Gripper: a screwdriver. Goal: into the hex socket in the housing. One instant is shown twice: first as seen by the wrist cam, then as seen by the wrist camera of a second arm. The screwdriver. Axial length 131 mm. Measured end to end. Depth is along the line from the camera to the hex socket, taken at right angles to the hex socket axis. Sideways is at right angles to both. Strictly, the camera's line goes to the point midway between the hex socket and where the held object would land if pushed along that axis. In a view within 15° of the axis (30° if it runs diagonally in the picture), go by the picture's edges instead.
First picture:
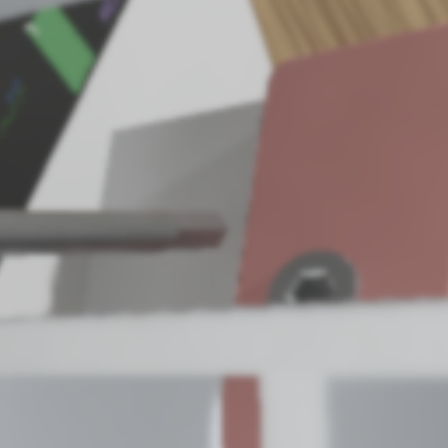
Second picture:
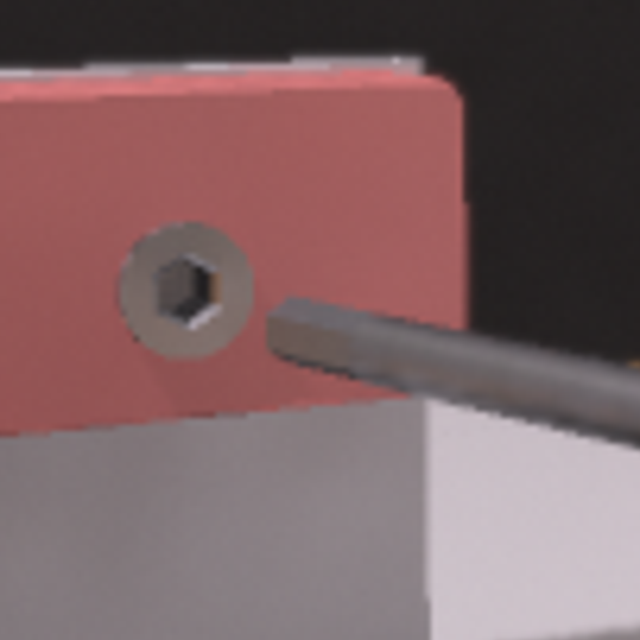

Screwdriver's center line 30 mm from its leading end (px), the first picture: [46, 232]
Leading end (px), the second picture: [286, 328]
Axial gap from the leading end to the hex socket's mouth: 23.9 mm
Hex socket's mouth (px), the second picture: [188, 291]
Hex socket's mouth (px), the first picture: [310, 291]
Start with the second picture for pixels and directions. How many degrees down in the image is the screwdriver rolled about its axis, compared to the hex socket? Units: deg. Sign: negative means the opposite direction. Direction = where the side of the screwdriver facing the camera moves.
-2
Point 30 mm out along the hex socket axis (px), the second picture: [309, 350]
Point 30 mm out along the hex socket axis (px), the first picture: [176, 210]
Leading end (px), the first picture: [209, 230]
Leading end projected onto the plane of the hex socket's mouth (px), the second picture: [192, 284]
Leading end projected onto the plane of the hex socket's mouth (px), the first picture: [314, 293]
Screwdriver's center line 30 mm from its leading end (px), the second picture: [580, 395]
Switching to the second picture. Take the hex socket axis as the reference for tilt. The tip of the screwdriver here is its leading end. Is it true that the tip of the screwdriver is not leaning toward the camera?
No
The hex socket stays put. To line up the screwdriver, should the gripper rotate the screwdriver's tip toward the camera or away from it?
Rotate the tip 19° away from the camera.
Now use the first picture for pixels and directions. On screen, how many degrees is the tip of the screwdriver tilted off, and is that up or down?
18°, up
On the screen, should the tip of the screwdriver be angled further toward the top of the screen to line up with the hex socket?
No
